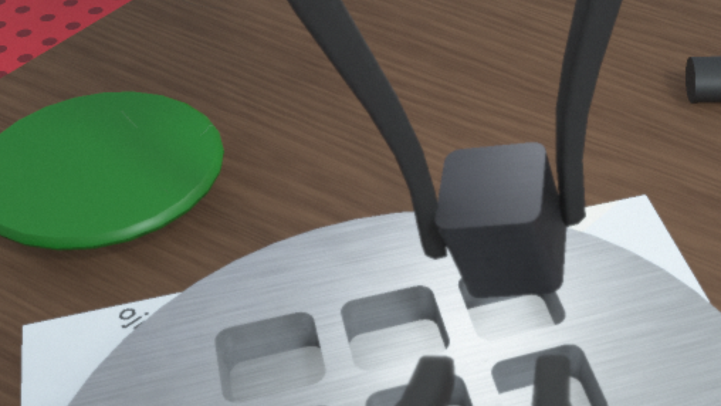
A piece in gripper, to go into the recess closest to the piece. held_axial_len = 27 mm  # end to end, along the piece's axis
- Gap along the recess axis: 23.0 mm
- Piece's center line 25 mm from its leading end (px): x=493, y=190
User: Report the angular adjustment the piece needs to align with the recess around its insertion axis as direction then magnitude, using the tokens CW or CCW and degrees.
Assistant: CCW 23
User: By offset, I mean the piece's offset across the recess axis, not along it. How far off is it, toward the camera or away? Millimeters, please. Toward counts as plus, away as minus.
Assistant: +6.2 mm
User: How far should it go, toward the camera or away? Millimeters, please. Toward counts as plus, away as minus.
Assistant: -6.2 mm
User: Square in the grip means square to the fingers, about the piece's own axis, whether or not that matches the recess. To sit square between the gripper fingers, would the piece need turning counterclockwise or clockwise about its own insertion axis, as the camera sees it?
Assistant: Counterclockwise
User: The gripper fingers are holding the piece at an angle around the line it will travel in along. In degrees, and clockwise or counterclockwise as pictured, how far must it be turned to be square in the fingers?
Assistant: 23 degrees, counterclockwise
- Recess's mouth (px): x=511, y=299
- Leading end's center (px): x=517, y=256
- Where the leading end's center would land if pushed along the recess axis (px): x=518, y=315
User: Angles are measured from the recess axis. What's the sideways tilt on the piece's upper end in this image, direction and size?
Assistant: Left, 13°
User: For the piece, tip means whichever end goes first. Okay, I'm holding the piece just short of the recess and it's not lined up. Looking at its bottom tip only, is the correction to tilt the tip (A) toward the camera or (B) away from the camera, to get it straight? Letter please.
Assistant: A
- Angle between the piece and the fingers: 16°
